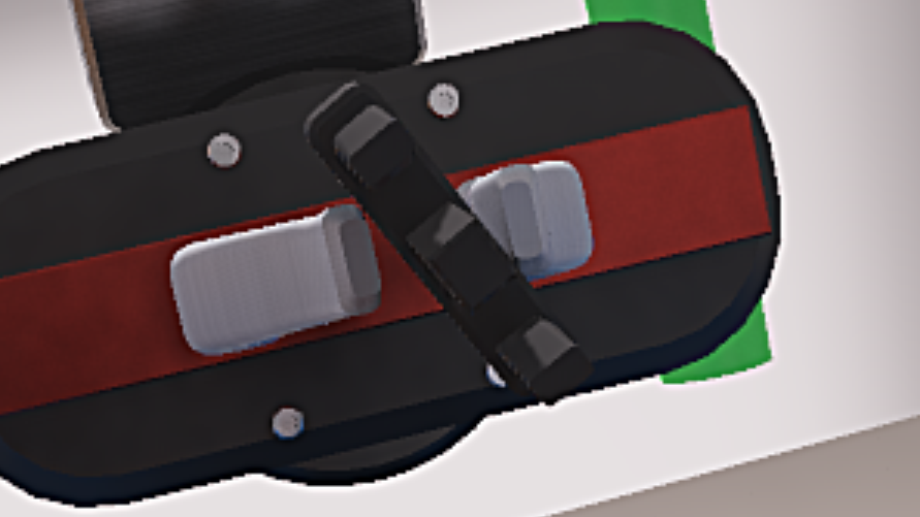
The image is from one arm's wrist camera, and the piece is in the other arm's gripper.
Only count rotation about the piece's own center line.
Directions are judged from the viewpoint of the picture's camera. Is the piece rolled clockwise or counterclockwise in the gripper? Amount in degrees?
counterclockwise, 28°
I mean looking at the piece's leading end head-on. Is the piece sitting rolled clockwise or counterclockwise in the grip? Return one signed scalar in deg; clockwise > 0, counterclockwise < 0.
-28
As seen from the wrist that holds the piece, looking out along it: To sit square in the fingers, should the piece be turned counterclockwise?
yes
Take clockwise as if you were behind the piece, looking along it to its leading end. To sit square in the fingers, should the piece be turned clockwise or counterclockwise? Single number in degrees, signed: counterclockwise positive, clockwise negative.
28
